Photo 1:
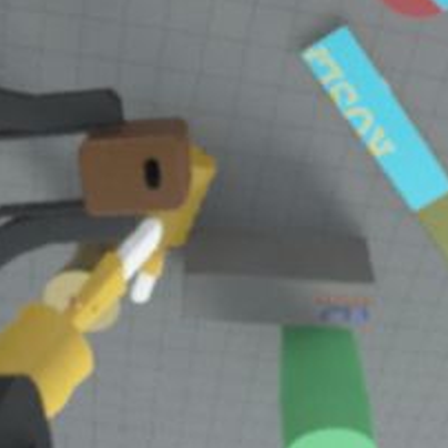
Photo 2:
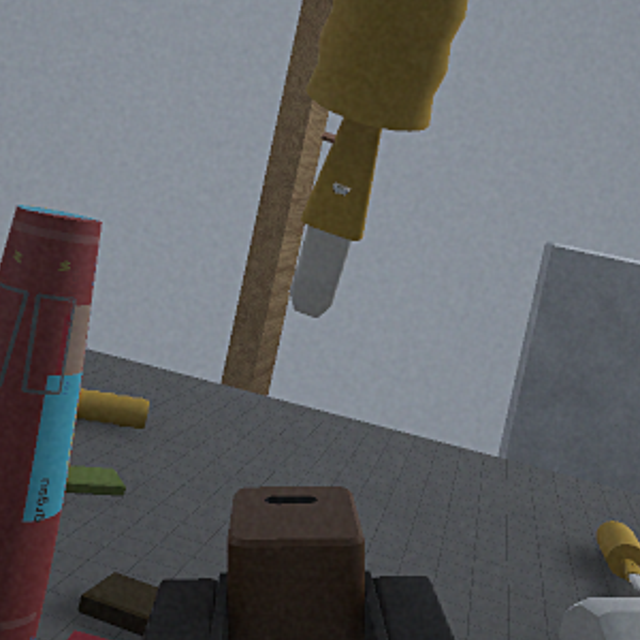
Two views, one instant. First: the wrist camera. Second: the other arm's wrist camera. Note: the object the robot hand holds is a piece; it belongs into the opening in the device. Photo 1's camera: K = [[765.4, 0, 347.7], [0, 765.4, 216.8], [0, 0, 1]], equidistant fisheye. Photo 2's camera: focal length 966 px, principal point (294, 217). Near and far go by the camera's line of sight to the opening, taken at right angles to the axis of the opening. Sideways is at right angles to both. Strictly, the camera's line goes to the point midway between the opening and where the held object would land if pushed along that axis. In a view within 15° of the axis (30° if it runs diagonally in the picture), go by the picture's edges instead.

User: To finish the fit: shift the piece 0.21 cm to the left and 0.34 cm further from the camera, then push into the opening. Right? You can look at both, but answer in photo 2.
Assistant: No. That move goes the wrong way. Swing the piece's back end 14° to the left and 27° further from the camera, pivoting on its leading end. Roll it 14° anticlockwise, as seen from its back end. Move the piece 0.21 cm to the left and 0.34 cm nearer to the camera. Then guide it straight in.
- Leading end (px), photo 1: (157, 227)
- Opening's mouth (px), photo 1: (152, 174)
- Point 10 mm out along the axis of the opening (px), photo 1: (145, 191)
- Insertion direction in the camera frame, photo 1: [-0.12, -0.35, 0.93]
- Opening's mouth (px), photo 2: (290, 499)
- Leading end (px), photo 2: (306, 311)
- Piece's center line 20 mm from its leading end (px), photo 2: (348, 171)
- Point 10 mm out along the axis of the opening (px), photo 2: (290, 418)
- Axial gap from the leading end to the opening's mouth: 2.26 cm
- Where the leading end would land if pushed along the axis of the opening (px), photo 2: (307, 491)
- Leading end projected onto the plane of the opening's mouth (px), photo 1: (170, 183)
